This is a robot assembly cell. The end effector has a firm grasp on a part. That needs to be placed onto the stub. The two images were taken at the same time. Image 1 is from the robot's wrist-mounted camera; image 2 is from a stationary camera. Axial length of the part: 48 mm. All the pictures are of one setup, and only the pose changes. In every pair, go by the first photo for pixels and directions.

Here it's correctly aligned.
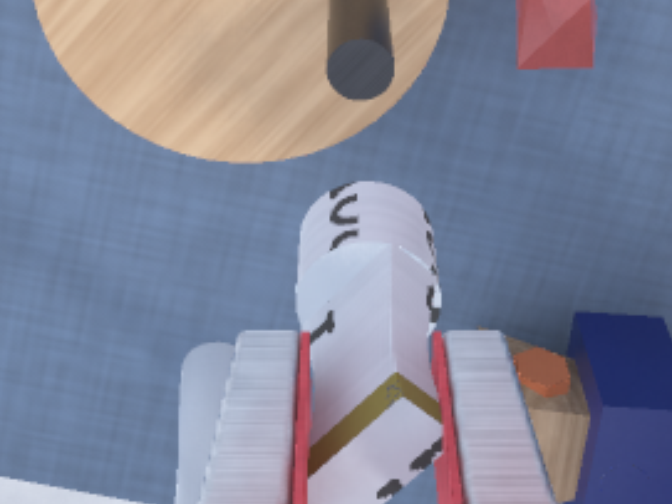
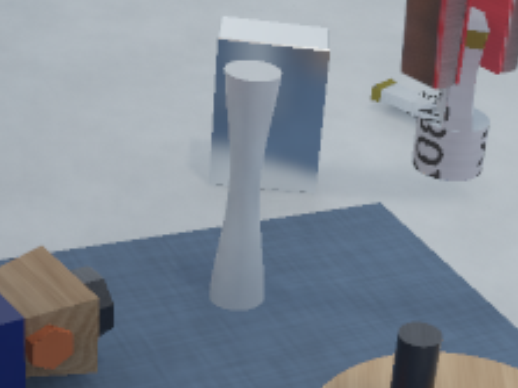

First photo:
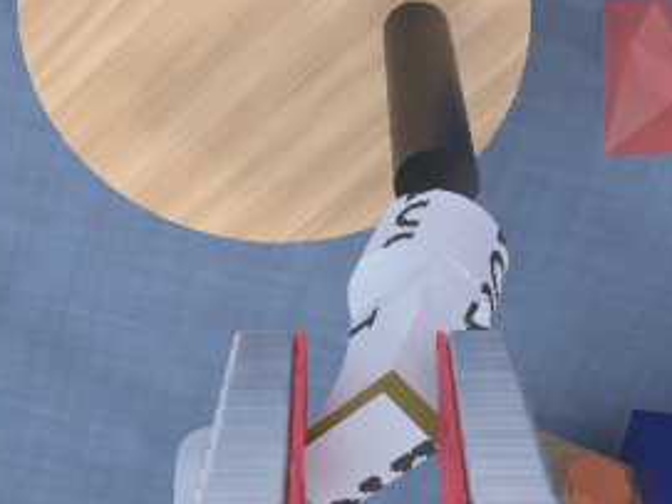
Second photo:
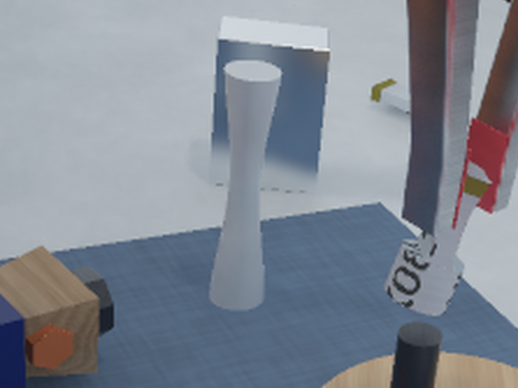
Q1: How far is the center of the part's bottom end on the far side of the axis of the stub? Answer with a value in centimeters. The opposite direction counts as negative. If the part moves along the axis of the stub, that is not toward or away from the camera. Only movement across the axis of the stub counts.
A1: 0.45
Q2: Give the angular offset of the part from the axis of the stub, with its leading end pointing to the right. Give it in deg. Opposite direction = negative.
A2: 17
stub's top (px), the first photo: (436, 185)
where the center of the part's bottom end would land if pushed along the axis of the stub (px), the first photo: (436, 207)
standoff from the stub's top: 1.14 cm

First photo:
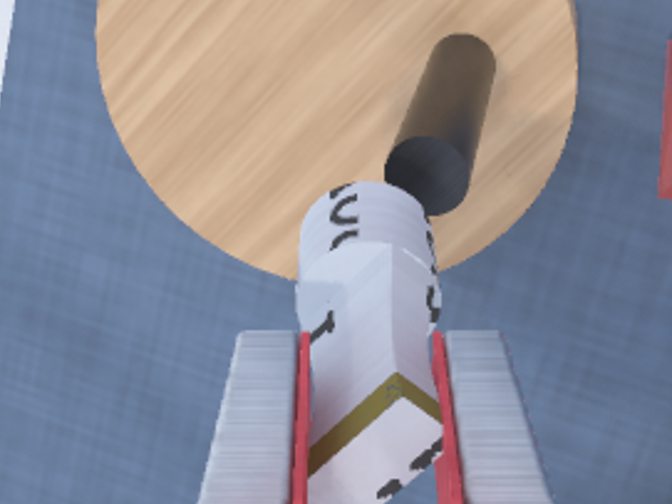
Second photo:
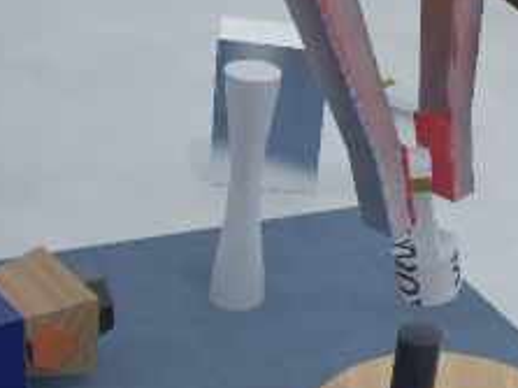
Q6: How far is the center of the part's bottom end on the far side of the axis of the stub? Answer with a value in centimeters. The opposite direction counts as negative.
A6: 0.83
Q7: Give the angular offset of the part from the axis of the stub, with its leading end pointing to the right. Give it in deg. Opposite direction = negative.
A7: -13
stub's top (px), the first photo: (426, 176)
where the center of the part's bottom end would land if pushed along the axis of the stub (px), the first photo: (379, 204)
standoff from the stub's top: 1.22 cm

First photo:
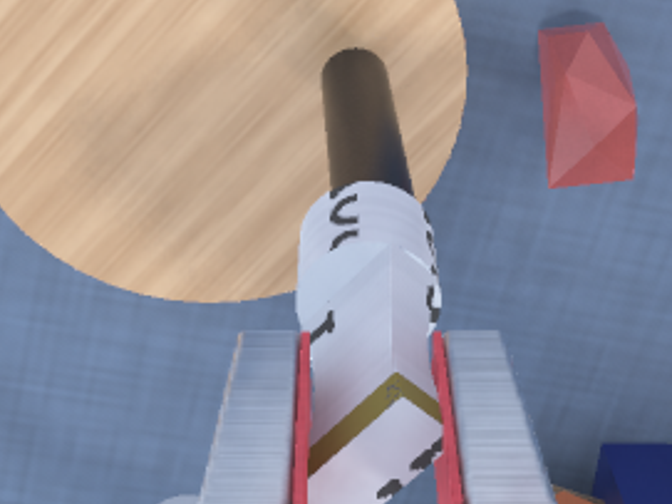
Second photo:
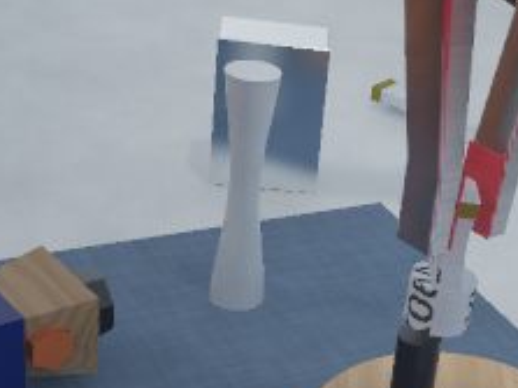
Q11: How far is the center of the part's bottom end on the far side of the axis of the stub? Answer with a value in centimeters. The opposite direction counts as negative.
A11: -0.37
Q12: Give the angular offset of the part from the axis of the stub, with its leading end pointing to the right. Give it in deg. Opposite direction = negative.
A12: 3
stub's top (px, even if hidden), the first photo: (378, 232)
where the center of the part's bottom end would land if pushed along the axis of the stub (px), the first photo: (363, 215)
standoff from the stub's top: 0.65 cm

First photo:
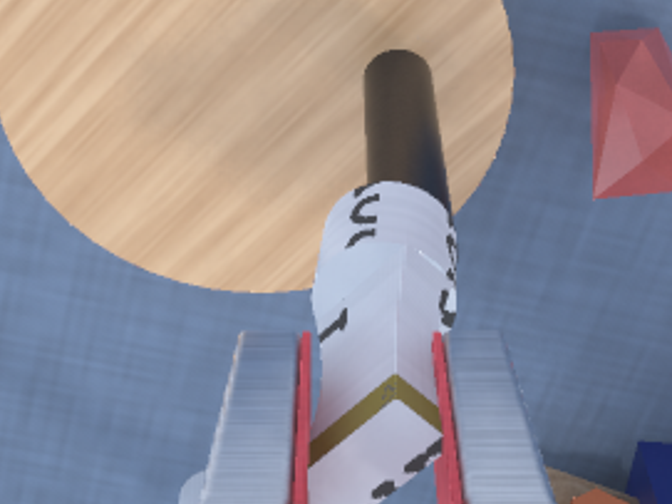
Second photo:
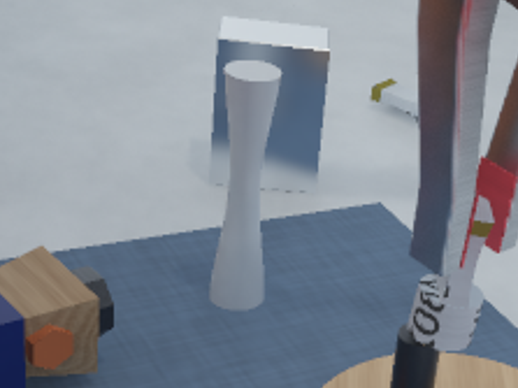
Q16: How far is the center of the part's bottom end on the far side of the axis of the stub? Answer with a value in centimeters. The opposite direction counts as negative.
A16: -0.49
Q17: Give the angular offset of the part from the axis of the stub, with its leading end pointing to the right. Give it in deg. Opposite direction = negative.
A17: 5
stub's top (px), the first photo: (413, 256)
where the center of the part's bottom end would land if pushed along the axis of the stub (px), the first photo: (389, 233)
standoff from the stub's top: 0.13 cm

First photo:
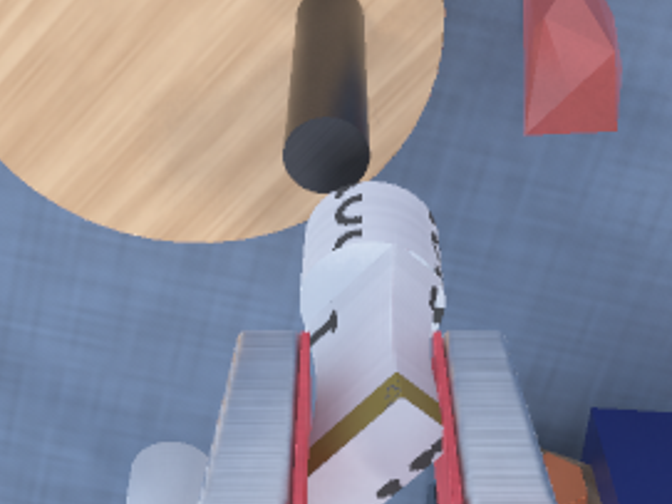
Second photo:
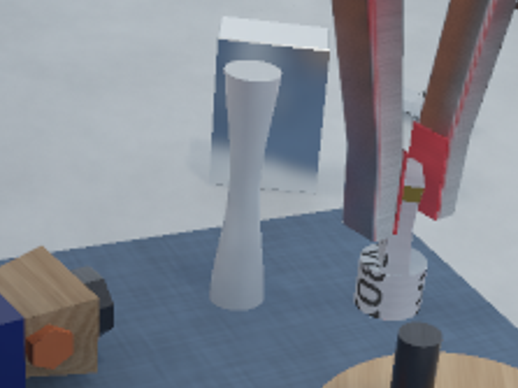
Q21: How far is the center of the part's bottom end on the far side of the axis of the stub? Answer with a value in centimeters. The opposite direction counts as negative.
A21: 0.99
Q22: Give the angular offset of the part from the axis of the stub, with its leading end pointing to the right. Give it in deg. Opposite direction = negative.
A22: 1
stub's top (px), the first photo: (326, 156)
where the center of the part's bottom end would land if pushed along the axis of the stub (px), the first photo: (370, 205)
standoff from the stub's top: 0.95 cm
